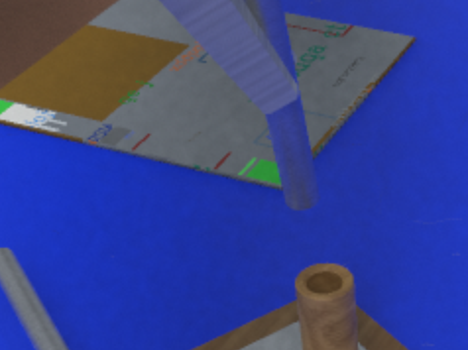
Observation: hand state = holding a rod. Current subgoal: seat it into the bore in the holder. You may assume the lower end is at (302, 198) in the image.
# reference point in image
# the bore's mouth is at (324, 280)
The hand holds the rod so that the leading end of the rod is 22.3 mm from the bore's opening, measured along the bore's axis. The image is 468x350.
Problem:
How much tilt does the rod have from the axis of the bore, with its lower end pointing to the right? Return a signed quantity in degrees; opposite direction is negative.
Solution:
5
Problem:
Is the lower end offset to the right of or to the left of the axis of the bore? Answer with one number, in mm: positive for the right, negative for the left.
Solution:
-3.2
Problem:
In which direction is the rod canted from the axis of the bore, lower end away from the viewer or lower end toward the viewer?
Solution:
away
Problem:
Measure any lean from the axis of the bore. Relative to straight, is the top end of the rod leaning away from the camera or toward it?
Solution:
It leans 4 degrees toward the camera.
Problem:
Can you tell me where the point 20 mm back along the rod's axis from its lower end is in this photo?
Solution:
(286, 121)
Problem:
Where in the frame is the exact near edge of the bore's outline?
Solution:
(325, 291)
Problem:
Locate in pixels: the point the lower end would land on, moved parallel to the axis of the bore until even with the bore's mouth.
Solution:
(310, 280)
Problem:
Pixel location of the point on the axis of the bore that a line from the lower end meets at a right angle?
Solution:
(317, 198)
